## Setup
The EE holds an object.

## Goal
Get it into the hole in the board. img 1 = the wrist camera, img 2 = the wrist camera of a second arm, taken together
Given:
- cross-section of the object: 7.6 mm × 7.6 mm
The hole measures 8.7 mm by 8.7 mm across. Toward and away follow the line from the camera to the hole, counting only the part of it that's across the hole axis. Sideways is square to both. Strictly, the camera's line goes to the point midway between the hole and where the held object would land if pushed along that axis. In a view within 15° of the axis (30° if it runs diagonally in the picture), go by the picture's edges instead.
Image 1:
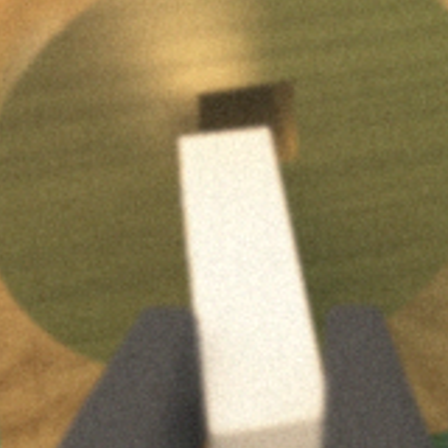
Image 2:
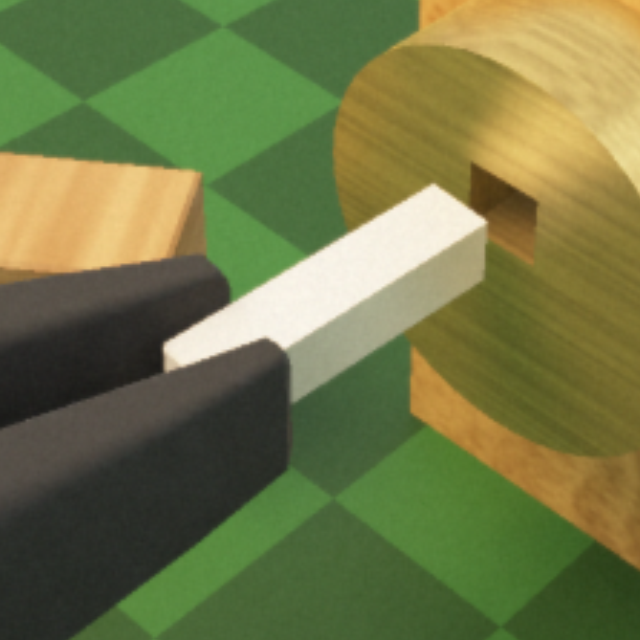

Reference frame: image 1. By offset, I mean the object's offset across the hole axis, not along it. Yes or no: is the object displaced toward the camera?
No
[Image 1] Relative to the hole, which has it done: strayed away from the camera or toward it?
away
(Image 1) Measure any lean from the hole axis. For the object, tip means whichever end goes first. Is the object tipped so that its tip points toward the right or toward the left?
Its tip points toward the right.
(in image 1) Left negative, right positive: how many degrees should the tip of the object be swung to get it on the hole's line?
-4°
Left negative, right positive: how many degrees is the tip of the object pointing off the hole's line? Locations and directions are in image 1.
4°
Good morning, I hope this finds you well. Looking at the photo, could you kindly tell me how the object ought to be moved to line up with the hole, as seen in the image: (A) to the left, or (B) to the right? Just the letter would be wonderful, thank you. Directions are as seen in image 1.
B
